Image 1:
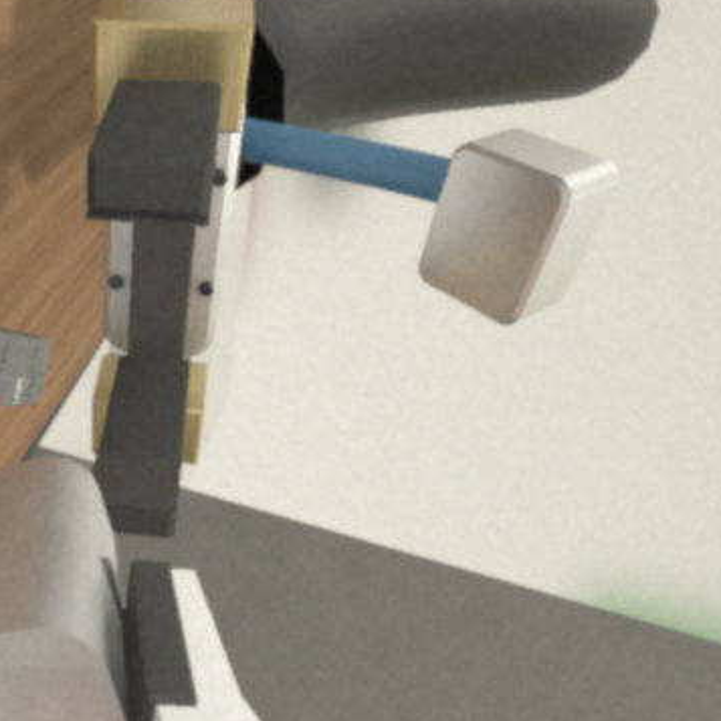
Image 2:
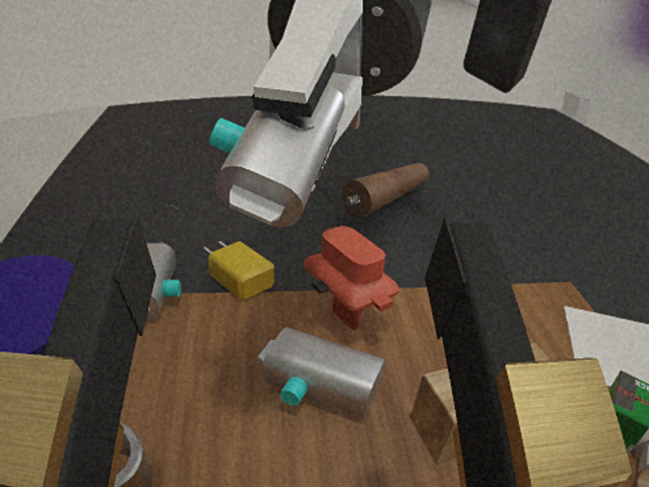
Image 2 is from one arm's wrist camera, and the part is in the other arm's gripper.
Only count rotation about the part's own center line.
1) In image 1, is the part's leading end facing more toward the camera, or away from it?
away
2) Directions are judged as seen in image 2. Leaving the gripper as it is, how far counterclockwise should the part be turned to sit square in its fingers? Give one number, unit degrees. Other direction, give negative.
20.6
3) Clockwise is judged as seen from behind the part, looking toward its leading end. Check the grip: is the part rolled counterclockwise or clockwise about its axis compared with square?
counterclockwise
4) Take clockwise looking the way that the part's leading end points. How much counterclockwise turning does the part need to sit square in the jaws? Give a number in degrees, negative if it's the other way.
-20.6
